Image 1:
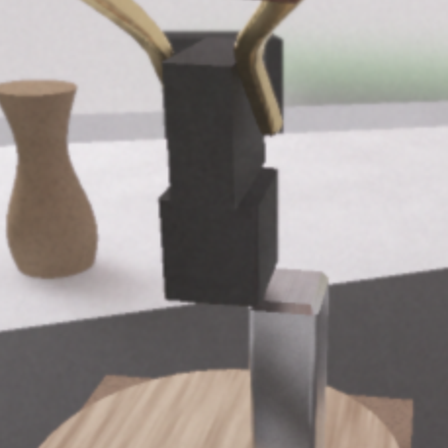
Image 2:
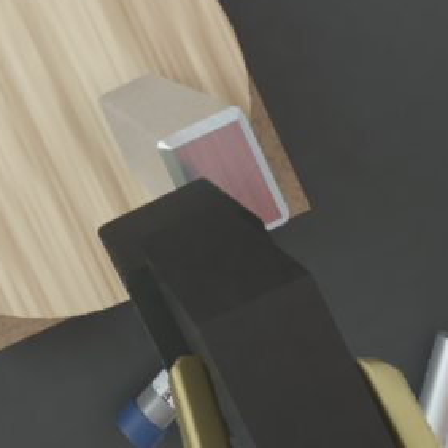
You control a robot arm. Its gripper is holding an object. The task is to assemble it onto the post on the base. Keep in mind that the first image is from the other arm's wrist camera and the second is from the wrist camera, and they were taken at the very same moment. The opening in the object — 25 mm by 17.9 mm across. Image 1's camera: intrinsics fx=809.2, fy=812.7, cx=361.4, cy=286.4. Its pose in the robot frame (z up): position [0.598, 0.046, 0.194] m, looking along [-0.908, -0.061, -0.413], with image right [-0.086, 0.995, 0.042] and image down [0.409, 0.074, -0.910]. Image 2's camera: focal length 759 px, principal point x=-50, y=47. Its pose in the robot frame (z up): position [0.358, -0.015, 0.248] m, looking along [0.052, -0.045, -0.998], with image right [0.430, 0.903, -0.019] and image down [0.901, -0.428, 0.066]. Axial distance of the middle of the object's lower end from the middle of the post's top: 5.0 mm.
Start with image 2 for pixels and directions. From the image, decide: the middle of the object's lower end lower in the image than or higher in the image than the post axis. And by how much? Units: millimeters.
15 mm lower

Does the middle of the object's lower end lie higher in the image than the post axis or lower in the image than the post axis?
lower

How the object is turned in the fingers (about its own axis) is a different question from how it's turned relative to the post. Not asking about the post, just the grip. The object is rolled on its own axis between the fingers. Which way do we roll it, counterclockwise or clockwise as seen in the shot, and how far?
Clockwise, 27°

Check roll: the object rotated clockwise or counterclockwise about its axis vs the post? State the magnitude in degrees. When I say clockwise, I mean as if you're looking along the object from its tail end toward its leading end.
1 deg counterclockwise
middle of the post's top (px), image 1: x=290, y=285
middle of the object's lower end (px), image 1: x=225, y=278
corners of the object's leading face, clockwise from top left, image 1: x=195, y=253, x=280, y=258, x=259, y=308, x=162, y=301
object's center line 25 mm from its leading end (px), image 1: x=222, y=179
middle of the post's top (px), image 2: x=227, y=183
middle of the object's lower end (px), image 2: x=185, y=272
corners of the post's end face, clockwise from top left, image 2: x=171, y=149, x=237, y=118, x=282, y=217, x=216, y=247
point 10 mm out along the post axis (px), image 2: x=247, y=197
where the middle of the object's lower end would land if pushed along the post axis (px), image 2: x=177, y=263
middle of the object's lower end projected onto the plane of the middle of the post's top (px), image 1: x=225, y=297

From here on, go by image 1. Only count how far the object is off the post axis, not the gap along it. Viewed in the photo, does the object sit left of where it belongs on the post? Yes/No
Yes

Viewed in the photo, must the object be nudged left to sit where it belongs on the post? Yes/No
No
